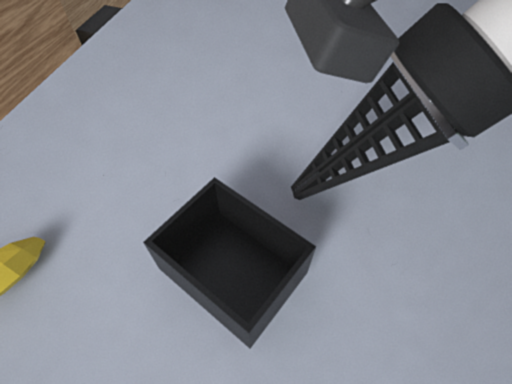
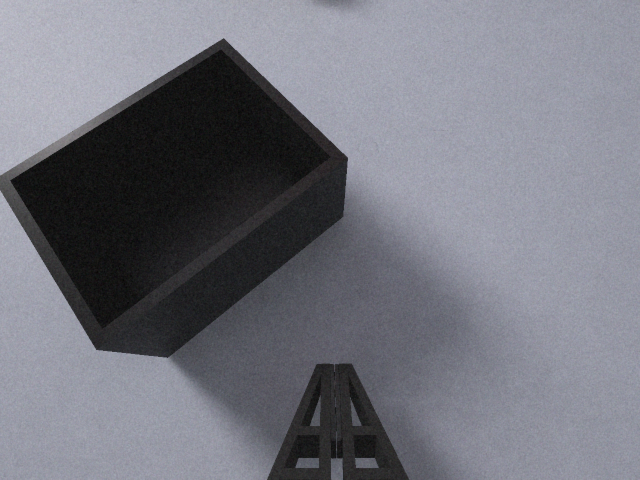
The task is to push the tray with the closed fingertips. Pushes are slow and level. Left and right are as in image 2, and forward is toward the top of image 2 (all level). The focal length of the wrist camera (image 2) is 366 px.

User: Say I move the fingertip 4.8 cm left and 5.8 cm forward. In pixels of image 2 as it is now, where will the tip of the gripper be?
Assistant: (215, 222)

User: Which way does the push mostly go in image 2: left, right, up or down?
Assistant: up

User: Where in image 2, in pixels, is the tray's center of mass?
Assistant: (199, 206)

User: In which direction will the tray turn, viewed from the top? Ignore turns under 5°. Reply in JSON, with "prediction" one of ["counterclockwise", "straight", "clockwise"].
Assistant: {"prediction": "straight"}
